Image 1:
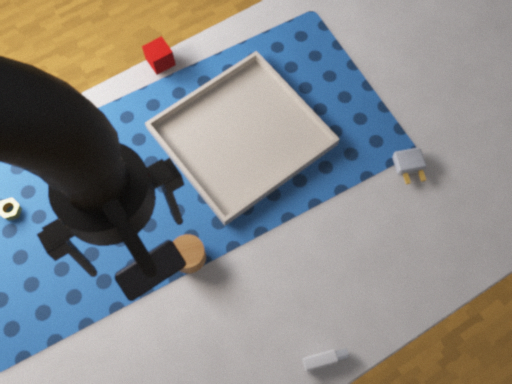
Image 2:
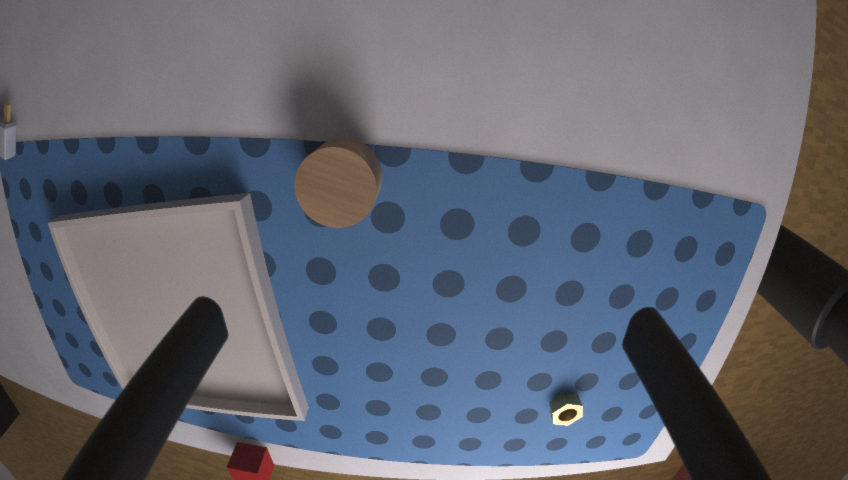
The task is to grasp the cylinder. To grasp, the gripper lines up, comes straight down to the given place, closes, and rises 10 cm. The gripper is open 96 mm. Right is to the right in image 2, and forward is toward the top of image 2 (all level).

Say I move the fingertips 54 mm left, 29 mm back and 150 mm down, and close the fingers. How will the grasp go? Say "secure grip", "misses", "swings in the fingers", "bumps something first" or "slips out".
slips out

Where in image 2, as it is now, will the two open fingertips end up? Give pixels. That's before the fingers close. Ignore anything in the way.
[264, 212] and [419, 214]

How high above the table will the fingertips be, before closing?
7 mm
